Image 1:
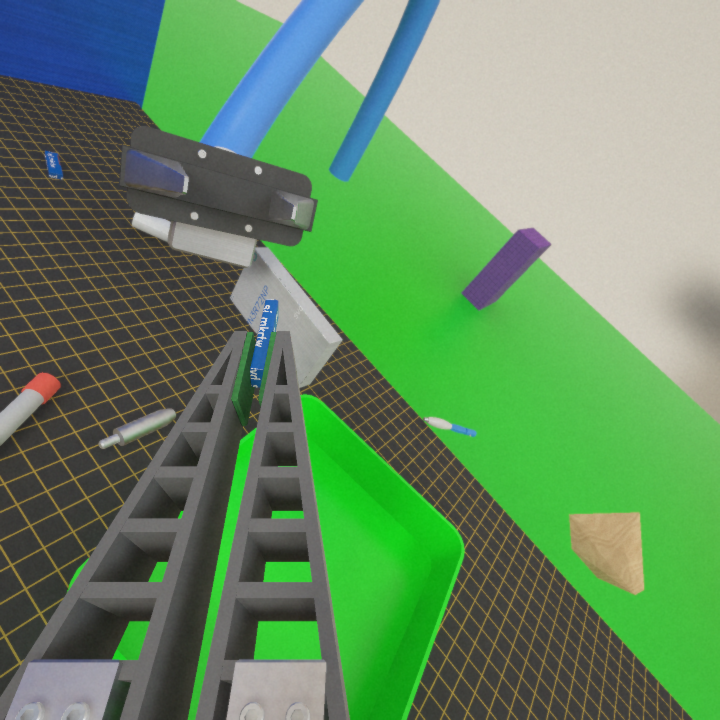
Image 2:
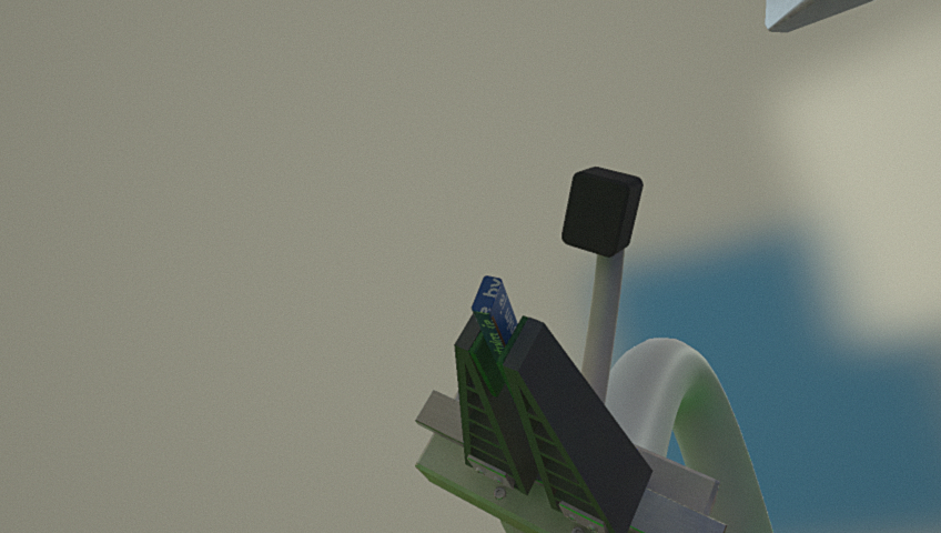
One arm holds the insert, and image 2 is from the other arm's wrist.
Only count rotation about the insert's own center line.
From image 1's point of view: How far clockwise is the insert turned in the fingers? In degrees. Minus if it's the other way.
+9
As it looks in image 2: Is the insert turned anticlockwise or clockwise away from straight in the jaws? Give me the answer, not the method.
Anticlockwise
